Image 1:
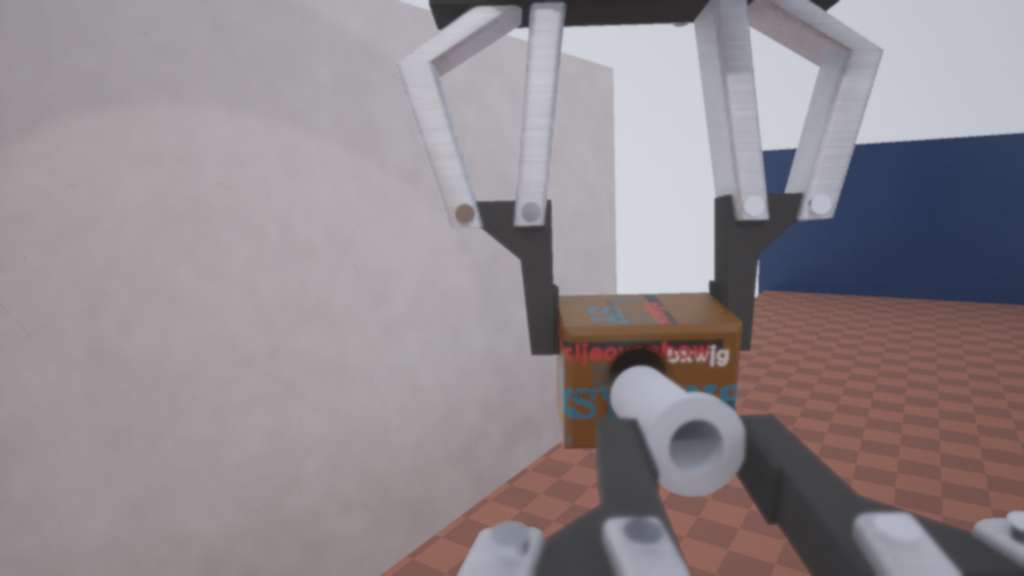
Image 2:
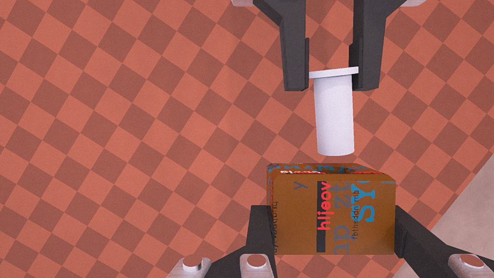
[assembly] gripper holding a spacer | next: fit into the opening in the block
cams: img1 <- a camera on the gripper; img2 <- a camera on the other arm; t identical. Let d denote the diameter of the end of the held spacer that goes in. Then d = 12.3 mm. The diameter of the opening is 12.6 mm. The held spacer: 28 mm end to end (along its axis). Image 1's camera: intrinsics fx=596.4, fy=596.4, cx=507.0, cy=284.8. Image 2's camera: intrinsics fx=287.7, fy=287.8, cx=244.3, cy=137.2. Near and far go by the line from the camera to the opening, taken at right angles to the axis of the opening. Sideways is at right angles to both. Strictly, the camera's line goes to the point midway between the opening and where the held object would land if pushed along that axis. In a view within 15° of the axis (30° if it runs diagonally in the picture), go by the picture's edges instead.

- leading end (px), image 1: [639, 395]
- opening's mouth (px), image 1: [639, 377]
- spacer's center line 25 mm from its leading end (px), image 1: [688, 439]
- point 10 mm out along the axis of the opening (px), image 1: [649, 398]
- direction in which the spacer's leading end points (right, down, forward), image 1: [-0.10, -0.11, 0.99]
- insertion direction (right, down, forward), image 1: [0.01, -0.26, 0.96]
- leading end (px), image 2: [335, 150]
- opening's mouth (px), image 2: [333, 169]
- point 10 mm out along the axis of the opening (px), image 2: [333, 141]
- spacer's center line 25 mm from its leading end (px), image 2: [332, 79]
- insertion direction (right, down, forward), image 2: [0.00, 1.00, 0.05]
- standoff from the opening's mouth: 0.6 cm
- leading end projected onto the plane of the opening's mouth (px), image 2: [335, 169]
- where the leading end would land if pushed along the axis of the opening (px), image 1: [633, 382]
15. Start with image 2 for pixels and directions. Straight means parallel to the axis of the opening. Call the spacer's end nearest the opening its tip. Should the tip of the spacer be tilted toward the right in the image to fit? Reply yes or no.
no
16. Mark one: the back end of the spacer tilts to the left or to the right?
left
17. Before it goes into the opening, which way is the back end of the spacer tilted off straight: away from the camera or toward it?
The back end is tilted 10° toward the camera.
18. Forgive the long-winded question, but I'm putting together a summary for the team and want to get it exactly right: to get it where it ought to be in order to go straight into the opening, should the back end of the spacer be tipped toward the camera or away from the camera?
Away
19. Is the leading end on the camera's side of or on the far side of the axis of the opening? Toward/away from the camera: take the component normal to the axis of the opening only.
far side
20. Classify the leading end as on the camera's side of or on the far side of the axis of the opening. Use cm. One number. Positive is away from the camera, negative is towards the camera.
+0.1
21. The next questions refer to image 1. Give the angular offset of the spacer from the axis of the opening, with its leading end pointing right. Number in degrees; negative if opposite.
-10
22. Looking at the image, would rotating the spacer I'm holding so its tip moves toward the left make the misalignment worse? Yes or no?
Yes
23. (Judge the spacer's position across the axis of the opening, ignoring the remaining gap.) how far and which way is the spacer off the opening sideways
2 mm left
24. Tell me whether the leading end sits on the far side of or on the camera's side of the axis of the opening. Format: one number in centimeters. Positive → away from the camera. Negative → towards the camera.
0.0
